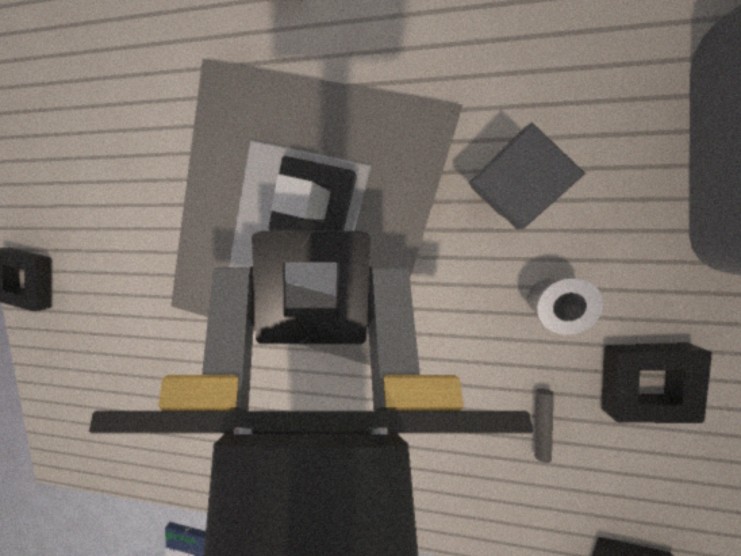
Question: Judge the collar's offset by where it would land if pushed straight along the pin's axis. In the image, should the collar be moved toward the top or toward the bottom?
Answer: Top

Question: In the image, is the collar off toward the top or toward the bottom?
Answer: Bottom

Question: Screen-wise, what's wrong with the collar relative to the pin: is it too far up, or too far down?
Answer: It's too far down on the screen.

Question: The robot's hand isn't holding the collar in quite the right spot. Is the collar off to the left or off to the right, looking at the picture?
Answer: It's off to the right.

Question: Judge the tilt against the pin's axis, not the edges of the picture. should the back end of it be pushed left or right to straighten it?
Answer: left

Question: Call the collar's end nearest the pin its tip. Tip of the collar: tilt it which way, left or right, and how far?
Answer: 12° to the right

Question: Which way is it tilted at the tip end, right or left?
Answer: left

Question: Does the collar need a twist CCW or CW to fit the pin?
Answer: It needs a 13° twist CW.

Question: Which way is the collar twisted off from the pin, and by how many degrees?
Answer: Counterclockwise, 13°

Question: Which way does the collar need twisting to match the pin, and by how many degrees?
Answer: Clockwise, 13°
